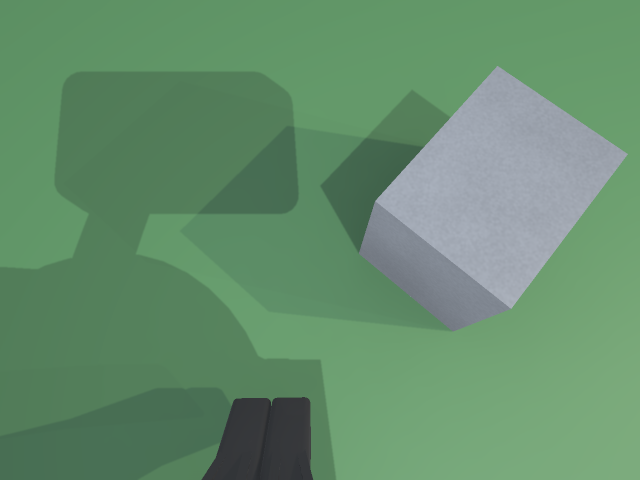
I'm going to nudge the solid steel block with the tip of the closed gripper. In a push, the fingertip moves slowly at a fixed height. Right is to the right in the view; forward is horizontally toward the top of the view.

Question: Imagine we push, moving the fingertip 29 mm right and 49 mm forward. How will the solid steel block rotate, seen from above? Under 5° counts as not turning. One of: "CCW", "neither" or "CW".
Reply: CW
